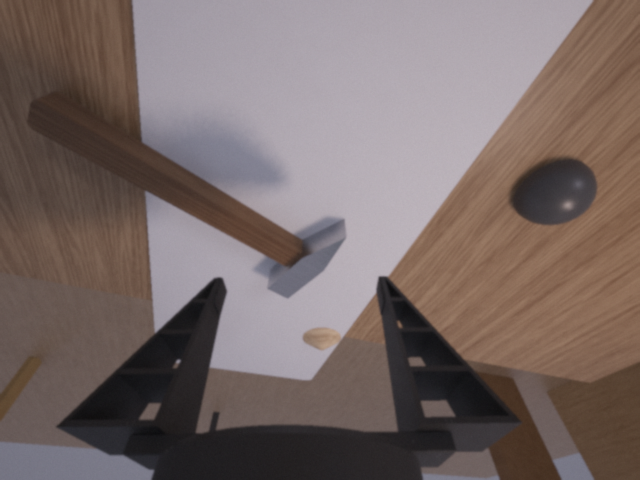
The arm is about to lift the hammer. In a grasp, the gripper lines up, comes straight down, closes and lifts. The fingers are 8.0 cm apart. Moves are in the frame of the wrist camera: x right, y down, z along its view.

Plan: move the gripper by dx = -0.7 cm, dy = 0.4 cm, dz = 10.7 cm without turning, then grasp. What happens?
It's held firmly, and lifts cleanly.

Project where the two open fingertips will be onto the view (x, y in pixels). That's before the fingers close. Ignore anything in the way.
(256, 271) and (346, 270)

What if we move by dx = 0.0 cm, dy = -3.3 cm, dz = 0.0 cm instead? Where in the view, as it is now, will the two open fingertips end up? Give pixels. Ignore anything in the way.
(225, 221) and (376, 220)

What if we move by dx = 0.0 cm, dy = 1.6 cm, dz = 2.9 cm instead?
(240, 303) and (368, 301)
